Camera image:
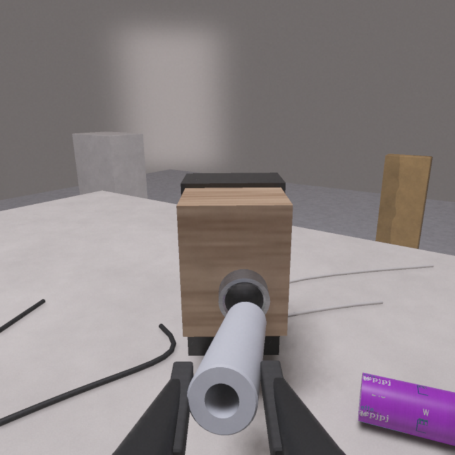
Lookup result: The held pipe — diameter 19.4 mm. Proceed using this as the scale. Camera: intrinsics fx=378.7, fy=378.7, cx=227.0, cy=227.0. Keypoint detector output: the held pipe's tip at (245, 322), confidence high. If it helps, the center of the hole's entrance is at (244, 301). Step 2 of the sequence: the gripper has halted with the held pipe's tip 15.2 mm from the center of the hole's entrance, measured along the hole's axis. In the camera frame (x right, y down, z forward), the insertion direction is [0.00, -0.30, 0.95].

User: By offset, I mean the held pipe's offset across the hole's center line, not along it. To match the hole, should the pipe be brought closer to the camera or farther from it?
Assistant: Closer
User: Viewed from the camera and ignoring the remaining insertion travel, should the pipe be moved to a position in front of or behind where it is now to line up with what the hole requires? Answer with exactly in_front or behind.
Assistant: in_front
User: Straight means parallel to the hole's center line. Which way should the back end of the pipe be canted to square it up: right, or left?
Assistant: It should be canted right.
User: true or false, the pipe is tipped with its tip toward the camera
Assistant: false
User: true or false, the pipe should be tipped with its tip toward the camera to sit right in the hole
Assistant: true
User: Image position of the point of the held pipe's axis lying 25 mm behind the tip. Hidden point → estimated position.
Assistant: (240, 338)
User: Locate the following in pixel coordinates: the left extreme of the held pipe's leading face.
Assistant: (225, 323)
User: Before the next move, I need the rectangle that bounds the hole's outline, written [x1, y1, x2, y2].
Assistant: [224, 284, 263, 319]
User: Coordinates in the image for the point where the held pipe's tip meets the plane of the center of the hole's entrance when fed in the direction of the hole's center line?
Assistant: (244, 306)
